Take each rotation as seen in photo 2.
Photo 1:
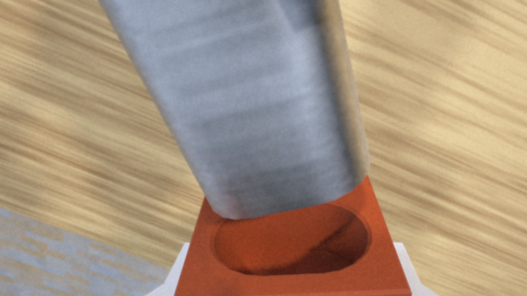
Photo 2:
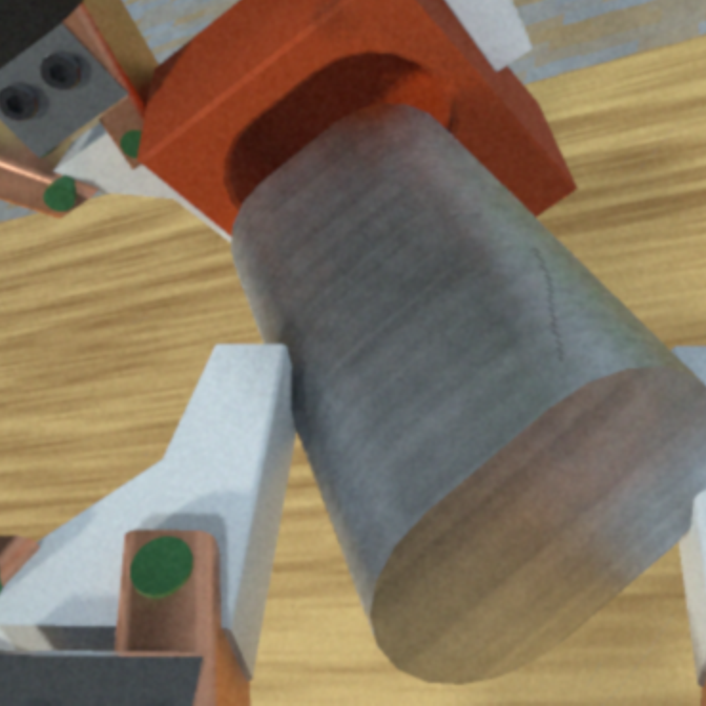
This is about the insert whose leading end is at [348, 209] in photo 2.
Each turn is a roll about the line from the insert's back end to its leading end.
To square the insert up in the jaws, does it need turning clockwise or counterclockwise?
clockwise
